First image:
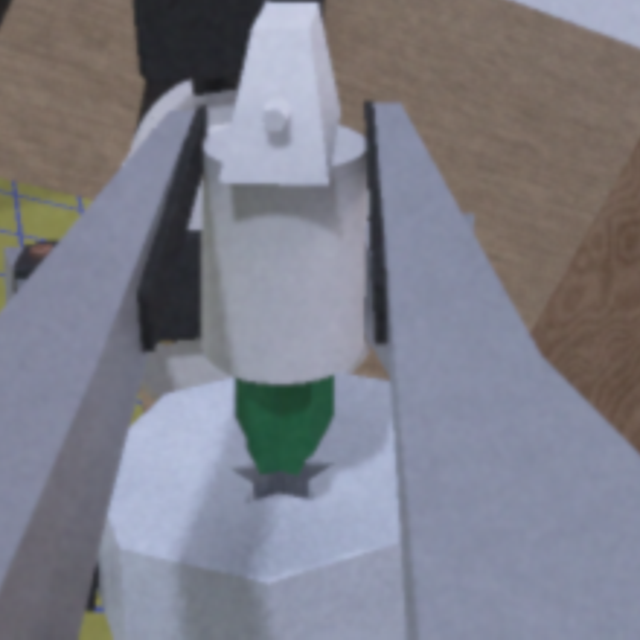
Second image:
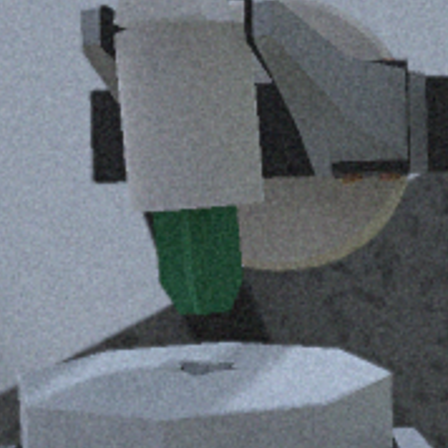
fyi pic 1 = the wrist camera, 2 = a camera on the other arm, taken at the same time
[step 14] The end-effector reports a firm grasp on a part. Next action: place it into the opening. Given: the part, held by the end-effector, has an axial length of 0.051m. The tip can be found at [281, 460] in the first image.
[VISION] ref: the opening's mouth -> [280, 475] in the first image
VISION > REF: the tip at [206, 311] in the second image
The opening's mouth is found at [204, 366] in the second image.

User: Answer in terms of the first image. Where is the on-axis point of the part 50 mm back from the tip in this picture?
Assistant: [286, 25]
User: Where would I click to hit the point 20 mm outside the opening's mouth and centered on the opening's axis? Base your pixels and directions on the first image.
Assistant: [273, 315]
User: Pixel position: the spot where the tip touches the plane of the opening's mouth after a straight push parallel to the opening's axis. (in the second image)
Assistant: [208, 356]
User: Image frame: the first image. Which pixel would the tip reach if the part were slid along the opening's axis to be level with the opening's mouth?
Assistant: [284, 511]
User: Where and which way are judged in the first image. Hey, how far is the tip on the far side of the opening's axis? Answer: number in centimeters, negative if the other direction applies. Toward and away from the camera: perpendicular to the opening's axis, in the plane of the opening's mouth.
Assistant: -0.7
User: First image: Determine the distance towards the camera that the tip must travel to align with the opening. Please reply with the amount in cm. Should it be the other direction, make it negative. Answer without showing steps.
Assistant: -0.7
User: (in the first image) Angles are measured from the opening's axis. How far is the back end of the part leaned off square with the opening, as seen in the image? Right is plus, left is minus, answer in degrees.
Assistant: 3°
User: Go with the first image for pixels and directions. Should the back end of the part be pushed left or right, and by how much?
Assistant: Left, 3°
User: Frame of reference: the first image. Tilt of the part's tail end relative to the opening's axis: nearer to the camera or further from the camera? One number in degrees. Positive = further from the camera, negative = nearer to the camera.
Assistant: -1
